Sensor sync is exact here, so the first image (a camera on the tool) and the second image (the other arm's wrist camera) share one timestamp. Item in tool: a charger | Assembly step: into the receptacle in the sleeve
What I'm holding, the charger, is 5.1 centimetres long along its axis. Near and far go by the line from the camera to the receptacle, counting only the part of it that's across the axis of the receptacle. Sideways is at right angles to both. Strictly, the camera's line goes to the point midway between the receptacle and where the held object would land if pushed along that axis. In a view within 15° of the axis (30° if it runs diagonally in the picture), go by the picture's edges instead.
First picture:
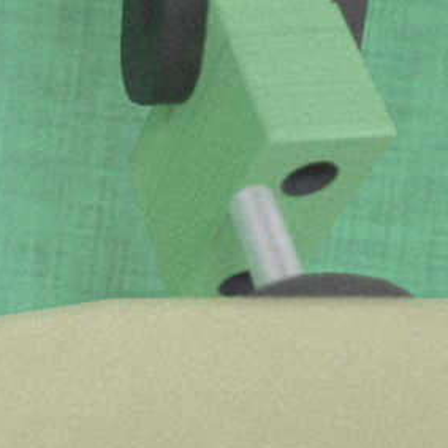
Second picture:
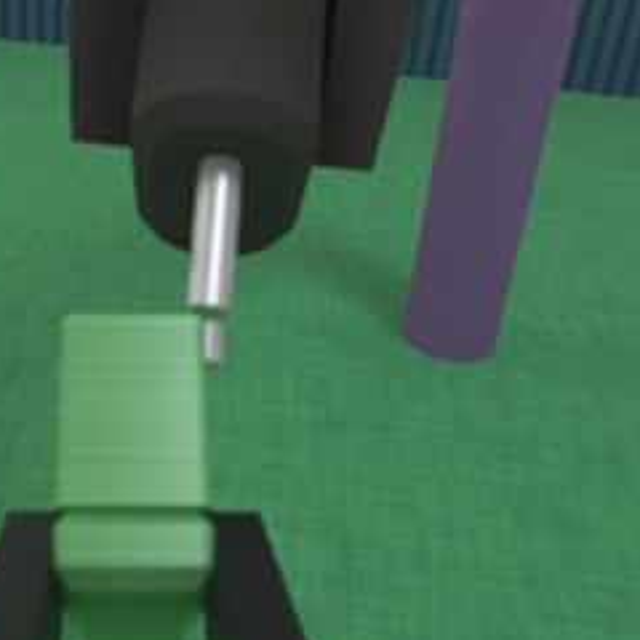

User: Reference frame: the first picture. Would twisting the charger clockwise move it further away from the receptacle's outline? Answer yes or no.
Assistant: Yes

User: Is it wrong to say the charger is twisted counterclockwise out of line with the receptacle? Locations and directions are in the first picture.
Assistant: Yes

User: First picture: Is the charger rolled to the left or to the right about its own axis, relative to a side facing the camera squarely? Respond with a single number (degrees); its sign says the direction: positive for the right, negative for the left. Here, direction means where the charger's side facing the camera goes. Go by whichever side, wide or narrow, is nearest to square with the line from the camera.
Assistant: 30

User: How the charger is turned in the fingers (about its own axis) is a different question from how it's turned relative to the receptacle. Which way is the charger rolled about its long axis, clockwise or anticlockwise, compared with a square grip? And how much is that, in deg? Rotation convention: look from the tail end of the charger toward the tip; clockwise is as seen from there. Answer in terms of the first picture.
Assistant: 3 degrees clockwise

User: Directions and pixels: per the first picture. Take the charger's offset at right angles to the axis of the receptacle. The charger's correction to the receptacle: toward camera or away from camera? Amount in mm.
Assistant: Away from camera, 5 mm.

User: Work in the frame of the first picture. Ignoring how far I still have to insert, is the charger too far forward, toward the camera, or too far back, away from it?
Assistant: It's too far forward.

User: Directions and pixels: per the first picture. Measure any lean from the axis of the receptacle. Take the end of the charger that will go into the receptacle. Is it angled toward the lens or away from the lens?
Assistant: Away from the lens

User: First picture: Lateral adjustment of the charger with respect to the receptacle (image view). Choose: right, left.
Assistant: Right
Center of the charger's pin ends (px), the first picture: (218, 264)
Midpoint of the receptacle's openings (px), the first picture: (273, 235)
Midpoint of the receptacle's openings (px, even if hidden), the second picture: (133, 382)
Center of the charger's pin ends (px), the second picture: (205, 344)
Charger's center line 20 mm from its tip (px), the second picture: (219, 176)
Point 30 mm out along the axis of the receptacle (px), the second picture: (133, 153)
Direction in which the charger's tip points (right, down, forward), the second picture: [-0.10, 0.94, -0.34]
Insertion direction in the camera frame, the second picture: [0.00, 0.88, -0.48]
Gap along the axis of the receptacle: 4 mm
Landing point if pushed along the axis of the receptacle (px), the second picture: (207, 378)
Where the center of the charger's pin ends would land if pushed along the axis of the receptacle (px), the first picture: (208, 234)
